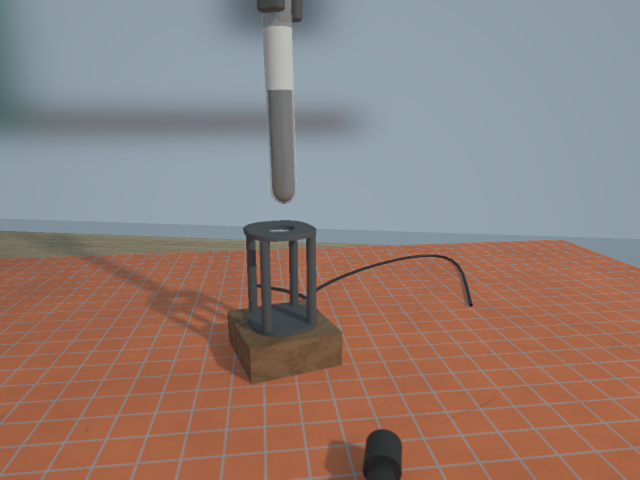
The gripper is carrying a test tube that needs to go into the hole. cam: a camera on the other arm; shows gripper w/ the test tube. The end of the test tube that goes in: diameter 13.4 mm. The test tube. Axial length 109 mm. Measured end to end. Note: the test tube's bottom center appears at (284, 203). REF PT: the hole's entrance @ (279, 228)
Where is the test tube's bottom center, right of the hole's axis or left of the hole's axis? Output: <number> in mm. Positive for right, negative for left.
2.8
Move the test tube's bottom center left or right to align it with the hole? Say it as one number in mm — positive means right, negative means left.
-2.8
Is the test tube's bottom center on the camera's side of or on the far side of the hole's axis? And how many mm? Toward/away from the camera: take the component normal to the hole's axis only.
Can't tell exactly from this view: probably between 6.0 mm to the camera's side and 5.0 mm to the far side. I'd look again from closer, or from another side.
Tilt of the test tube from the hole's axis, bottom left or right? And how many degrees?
1 deg right
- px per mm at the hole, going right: 2.0
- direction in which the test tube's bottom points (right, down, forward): [0.02, 0.97, 0.25]
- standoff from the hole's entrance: 12.4 mm
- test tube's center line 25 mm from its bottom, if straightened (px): (283, 152)
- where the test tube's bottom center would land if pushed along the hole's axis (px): (284, 227)
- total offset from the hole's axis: 2.9 mm
